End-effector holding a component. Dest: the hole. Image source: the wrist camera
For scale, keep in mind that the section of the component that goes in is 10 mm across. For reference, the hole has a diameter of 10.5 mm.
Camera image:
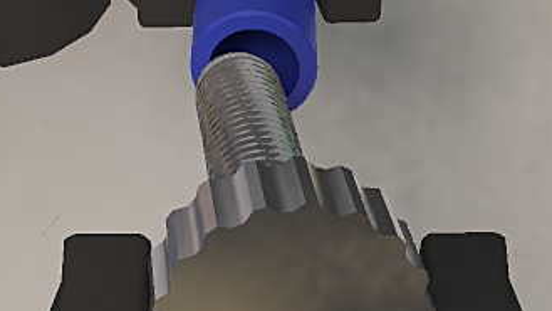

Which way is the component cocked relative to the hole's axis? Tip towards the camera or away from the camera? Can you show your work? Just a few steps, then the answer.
Tip at (238, 92)
30 mm back along its center line: (267, 217)
If it were straight, that would be at (232, 261)
The difference has a component of 41.1 px towards the camera
At about 8.23 px/mm, that's 41.1 / 8.23 = 5.0 mm
Its tail end leans asin(5.0 / 30) = 10° that way, so its tip points away from the camera
Answer: away
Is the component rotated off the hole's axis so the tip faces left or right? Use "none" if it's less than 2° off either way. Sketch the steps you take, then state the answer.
Tip at (238, 92)
30 mm back along its center line: (267, 217)
If it were straight, that would be at (232, 261)
The difference has a component of 34.0 px right
At about 10.42 px/mm, that's 34.0 / 10.42 = 3.3 mm
Its tail end leans asin(3.3 / 30) = 6° that way, so its tip points left
Answer: left
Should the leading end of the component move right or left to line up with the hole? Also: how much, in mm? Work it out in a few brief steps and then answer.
Tip at (238, 92), hole at (254, 70)
Gap along the axis ≈ 4.6 mm
Pushed straight in, it lands at (238, 70)
Its miss has a component of 15.2 px left
Scale that way ≈ 8.72 px/mm
Offset = 15.2 / 8.72 = 1.7 mm
Answer: 1.7 mm right
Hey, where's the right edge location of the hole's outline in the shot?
(299, 72)
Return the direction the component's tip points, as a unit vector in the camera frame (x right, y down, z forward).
[-0.16, -0.58, 0.80]
